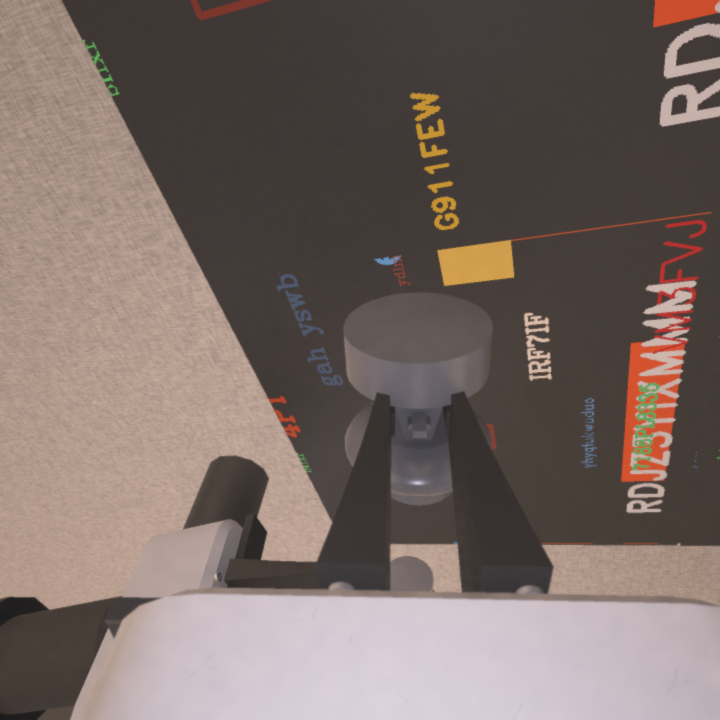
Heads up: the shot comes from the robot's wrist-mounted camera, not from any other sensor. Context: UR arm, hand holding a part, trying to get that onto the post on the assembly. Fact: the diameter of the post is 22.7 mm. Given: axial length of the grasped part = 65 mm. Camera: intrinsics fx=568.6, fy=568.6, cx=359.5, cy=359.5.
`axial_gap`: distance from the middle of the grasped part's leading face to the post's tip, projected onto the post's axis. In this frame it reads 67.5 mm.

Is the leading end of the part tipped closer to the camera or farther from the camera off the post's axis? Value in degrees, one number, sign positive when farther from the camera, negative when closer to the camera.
-3

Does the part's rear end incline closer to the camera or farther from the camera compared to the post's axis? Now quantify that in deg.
farther, 3°

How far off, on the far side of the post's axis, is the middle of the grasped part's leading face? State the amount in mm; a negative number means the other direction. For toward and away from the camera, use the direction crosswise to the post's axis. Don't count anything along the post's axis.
-2.6

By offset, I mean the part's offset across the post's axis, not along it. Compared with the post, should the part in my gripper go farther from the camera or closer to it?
It should go farther from the camera.

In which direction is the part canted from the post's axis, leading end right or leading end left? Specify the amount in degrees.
right, 1°
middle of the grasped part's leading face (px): (417, 476)
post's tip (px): (408, 577)
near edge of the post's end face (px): (407, 600)
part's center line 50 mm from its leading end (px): (417, 364)
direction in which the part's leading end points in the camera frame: [0.06, 0.85, 0.53]
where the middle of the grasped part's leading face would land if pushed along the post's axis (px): (416, 582)
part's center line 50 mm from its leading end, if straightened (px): (418, 369)
